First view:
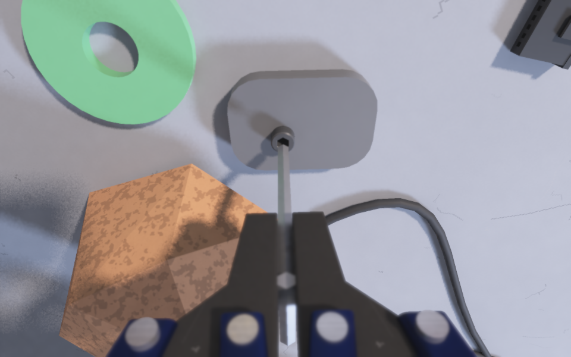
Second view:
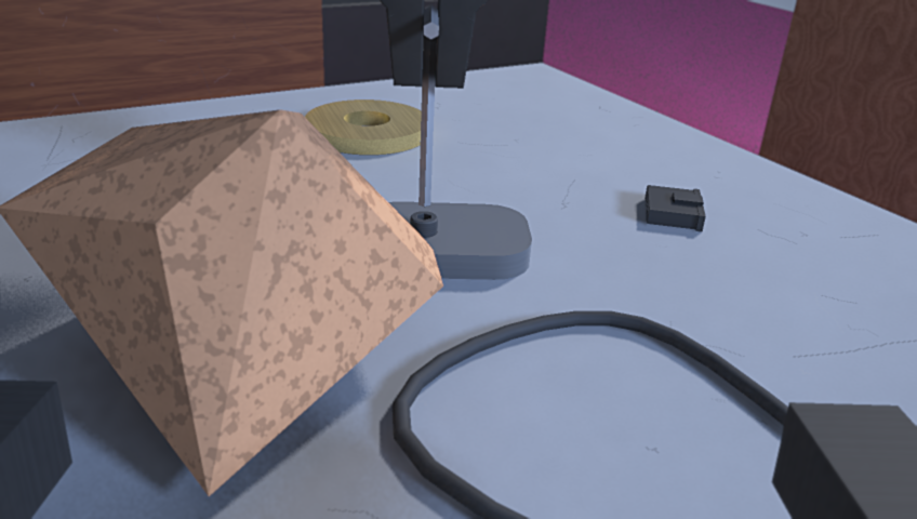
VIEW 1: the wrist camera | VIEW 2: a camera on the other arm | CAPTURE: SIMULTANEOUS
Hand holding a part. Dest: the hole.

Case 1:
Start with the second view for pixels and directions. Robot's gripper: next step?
It's lined up and straight, so push it straight in.
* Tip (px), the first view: [283, 149]
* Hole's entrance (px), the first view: [282, 143]
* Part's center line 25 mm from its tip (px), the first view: [284, 199]
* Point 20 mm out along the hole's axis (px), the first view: [283, 179]
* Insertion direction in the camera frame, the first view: [-0.02, -0.58, 0.81]
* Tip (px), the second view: [424, 204]
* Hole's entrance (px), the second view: [424, 216]
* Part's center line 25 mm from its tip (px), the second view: [427, 117]
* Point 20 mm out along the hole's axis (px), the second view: [426, 149]
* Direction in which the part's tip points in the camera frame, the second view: [-0.05, 0.88, 0.48]
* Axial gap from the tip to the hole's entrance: 3.7 mm
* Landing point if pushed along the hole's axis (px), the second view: [424, 216]
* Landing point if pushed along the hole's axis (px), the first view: [282, 143]
